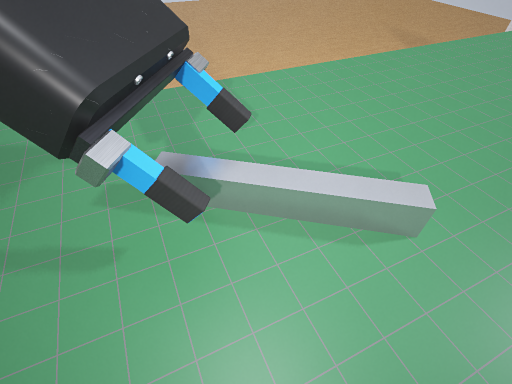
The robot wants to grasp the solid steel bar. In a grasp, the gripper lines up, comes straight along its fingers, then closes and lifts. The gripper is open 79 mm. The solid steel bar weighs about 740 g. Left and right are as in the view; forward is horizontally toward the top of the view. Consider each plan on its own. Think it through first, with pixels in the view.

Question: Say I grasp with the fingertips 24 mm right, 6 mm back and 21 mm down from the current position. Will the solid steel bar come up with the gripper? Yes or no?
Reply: Open fingertips: (247, 235) and (272, 154)
Their height above the table: 13 mm
Way in: clear.
The fingers overlap it by 31 mm from their tips.
Width at the pads: 21 mm
Once gripped, the pads press on it head-on.
Weight: about 740 g
Center of mass: (284, 192)
The pads can hold that.
Answer: Yes

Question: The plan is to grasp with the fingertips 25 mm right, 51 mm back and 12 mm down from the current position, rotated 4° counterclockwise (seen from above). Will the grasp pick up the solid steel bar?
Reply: Open fingertips: (253, 310) and (273, 187)
Their height above the table: 21 mm
Way in: a finger hits the solid steel bar at (242, 175).
Answer: No

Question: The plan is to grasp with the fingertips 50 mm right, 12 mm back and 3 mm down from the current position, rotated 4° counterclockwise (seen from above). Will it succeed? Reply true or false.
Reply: Open fingertips: (302, 226) and (306, 140)
Their height above the table: 30 mm
Way in: clear.
The fingers overlap it by 4 mm from their tips.
Width at the pads: 19 mm
Once gripped, the pads press on it head-on.
Weight: about 740 g
Center of mass: (284, 192)
The pads can hold that.
Answer: true

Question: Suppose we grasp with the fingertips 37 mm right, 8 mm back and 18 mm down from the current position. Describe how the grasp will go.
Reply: Open fingertips: (270, 237) and (290, 154)
Their height above the table: 16 mm
Way in: clear.
The fingers overlap it by 26 mm from their tips.
Width at the pads: 21 mm
Once gripped, the pads press on it head-on.
Weight: about 740 g
Center of mass: (284, 192)
The pads can hold that.
Answer: It's held firmly, and lifts cleanly.
